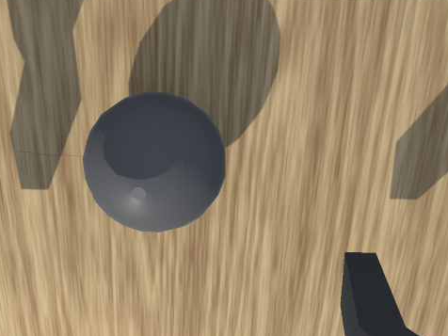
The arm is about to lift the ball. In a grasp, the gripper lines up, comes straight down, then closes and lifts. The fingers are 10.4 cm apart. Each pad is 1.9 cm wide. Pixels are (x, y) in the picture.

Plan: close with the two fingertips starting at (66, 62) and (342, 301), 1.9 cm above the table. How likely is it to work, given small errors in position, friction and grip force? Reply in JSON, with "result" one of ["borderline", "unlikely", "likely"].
{"result": "likely"}
